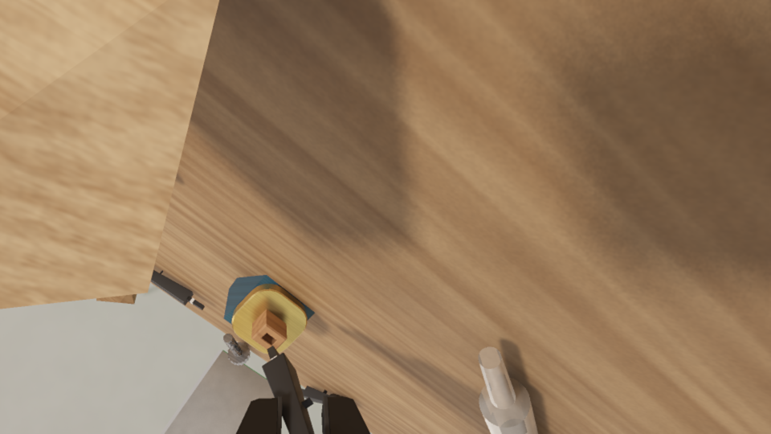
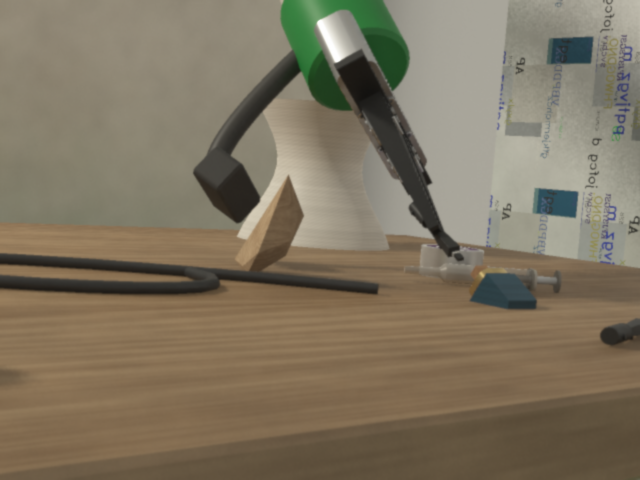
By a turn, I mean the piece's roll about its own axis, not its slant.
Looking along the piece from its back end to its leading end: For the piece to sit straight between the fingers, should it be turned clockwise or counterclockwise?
clockwise
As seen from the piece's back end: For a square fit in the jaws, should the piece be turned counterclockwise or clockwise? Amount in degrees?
32° clockwise
